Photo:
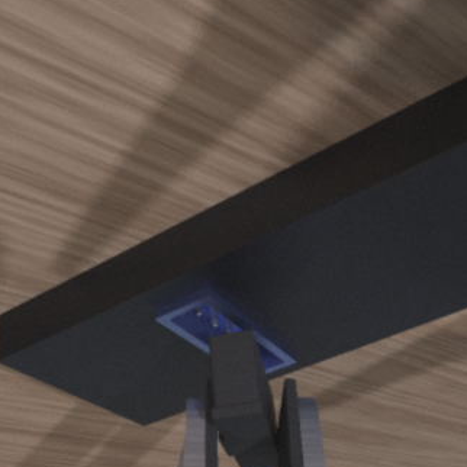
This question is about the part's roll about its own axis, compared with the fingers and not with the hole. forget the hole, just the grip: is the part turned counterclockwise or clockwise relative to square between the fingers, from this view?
counterclockwise
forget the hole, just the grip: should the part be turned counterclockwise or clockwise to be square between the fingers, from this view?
clockwise
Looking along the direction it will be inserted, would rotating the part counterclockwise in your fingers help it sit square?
No
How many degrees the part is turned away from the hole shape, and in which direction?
21.0° clockwise
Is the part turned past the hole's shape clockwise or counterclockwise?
clockwise
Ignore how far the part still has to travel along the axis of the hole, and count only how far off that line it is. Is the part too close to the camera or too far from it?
Too far
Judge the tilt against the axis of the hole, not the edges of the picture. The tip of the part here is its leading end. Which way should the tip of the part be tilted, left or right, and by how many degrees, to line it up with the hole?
Left, 1.9 degrees
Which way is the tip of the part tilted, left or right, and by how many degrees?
Right, 1.9 degrees
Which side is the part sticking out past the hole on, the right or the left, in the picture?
right
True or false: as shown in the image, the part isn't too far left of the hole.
True
